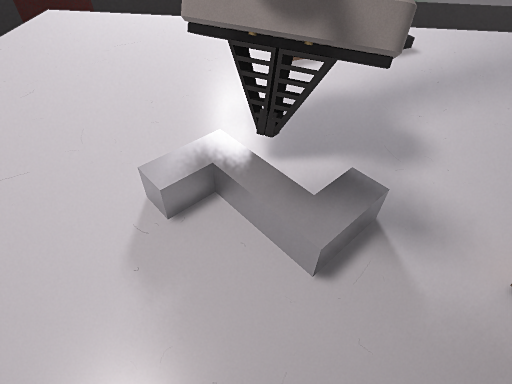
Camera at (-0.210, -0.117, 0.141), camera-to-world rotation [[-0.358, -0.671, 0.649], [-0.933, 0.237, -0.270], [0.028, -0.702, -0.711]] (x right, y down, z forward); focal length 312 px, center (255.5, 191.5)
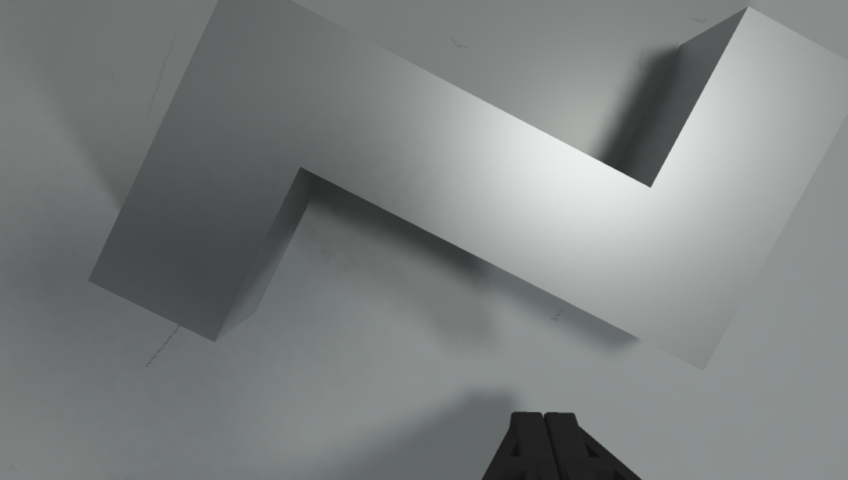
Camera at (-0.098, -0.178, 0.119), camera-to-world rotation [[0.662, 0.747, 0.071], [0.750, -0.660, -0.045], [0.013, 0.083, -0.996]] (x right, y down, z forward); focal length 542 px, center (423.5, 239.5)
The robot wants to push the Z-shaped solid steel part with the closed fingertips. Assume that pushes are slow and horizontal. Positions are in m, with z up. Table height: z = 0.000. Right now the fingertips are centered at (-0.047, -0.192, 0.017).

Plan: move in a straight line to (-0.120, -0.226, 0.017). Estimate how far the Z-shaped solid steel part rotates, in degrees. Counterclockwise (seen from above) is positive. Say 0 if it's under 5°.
-15

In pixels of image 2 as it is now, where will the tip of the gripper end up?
(145, 275)

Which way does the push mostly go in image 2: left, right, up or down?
left

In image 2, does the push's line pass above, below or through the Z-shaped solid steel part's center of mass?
Below it
